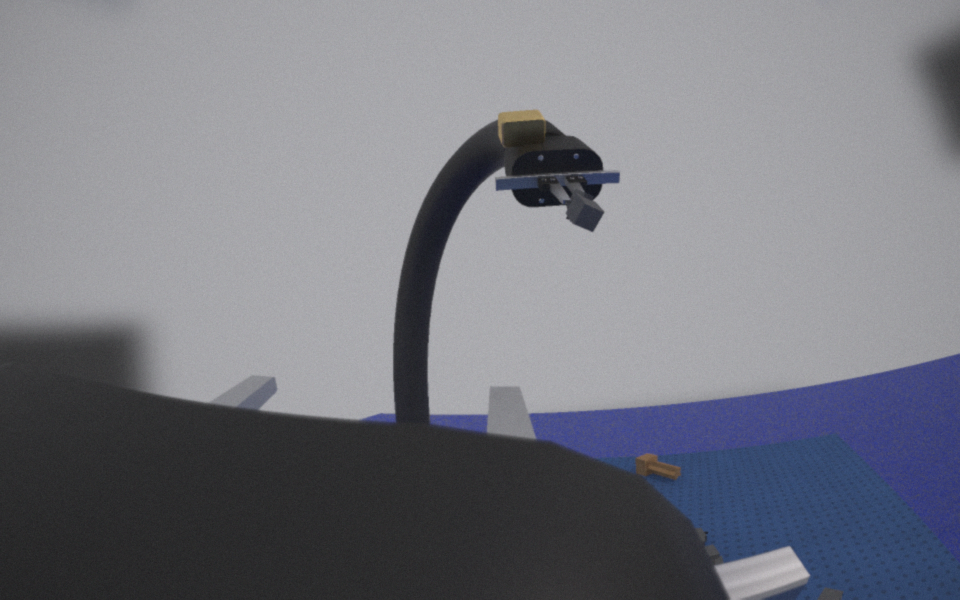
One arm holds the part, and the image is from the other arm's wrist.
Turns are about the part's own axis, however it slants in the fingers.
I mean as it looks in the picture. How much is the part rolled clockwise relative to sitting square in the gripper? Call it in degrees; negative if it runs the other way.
28
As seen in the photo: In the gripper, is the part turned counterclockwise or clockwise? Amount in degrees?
Clockwise, 28°
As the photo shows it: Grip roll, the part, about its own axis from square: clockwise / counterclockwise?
Clockwise
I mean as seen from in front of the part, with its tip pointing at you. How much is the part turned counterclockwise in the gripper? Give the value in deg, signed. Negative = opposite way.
-28
